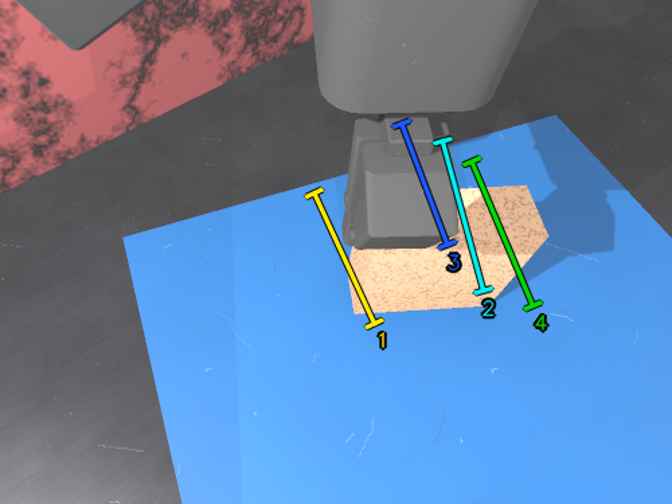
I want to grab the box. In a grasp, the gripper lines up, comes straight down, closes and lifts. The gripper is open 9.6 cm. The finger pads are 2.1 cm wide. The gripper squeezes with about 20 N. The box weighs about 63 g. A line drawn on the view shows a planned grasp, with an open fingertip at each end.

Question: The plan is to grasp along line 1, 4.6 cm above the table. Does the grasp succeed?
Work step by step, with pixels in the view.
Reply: Open fingertips: [314, 193] and [374, 323]
Way in: clear.
The fingers overlap it by 3.7 cm from their tips.
They meet a corner or a slope.
That's too steep for friction to hold.
Answer: No.
